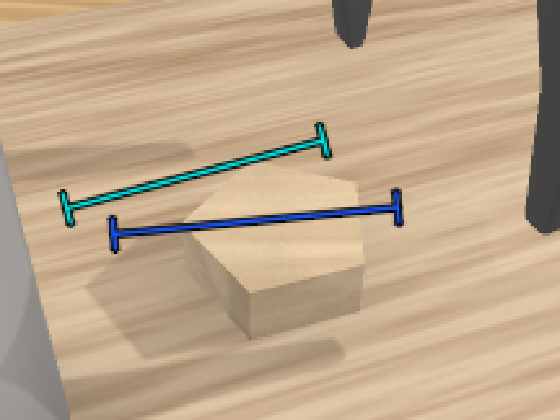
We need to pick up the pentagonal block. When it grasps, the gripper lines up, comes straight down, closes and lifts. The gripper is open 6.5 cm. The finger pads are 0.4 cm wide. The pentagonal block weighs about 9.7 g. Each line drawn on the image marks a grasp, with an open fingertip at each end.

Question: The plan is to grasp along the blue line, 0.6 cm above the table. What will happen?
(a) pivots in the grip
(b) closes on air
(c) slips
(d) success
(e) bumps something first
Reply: d
